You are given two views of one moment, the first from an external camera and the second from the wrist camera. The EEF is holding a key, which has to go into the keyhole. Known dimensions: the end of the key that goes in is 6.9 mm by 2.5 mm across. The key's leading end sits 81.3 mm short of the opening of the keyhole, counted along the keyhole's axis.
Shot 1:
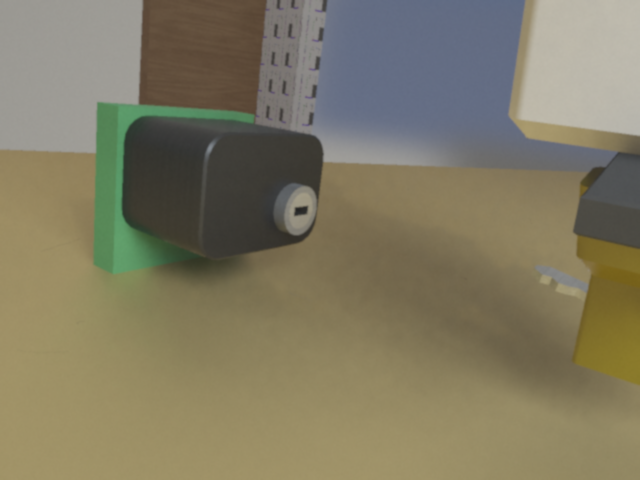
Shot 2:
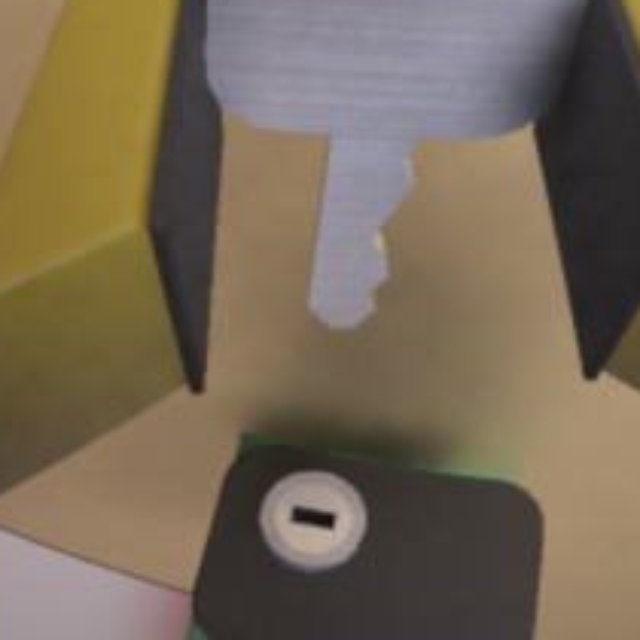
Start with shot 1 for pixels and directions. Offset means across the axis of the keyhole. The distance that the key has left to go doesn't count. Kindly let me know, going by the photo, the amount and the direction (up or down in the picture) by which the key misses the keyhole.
Up, 2.1 mm
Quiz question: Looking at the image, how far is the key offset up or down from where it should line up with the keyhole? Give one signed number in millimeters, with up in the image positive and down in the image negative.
+2.1 mm
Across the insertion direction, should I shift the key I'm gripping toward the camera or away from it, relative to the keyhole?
I should shift it toward the camera.
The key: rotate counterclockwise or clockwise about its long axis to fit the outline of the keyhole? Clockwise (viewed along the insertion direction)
clockwise
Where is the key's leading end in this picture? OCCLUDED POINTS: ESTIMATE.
(534,270)
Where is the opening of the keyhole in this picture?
(301,210)
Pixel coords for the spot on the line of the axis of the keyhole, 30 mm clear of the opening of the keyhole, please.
(372,231)
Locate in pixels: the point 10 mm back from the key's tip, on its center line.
(569,286)
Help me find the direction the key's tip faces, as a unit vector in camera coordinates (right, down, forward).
[-0.76, -0.42, 0.50]
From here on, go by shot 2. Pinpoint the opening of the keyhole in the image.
(313,518)
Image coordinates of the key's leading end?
(341,317)
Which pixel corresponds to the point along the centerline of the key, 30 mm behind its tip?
(387,65)
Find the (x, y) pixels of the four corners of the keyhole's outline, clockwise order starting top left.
(293,505), (337,513), (334,530), (289,522)
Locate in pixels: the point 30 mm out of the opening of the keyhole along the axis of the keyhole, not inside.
(327,468)
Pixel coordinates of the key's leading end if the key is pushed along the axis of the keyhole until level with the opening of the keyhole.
(297,523)
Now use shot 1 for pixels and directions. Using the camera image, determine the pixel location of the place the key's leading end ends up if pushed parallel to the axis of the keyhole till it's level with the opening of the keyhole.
(305,205)
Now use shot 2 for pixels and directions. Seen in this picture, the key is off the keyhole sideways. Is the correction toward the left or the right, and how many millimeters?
Toward the right, 2.6 mm
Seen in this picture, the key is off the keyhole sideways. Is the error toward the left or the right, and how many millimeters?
Toward the left, 2.6 mm
